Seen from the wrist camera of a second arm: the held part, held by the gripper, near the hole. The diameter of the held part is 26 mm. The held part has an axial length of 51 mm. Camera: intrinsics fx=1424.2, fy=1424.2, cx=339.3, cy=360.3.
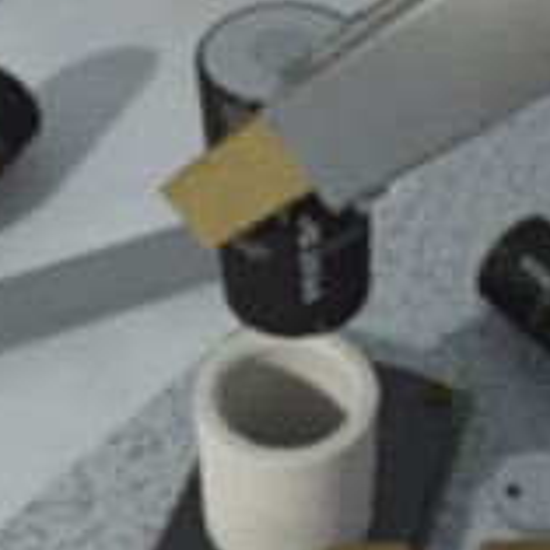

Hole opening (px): x=286, y=390
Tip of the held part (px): x=297, y=285
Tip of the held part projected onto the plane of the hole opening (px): x=298, y=414
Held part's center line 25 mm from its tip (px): x=290, y=178
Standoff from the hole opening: 36 mm
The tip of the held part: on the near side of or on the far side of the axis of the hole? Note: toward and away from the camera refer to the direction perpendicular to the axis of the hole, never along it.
Near side
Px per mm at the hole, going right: 5.1
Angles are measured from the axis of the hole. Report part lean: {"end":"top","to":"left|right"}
{"end":"top","to":"left"}
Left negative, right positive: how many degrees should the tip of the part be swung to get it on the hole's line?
-2.5°
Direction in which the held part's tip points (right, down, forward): [0.03, 0.66, 0.75]
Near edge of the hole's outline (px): x=287, y=444
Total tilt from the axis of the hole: 2.5°
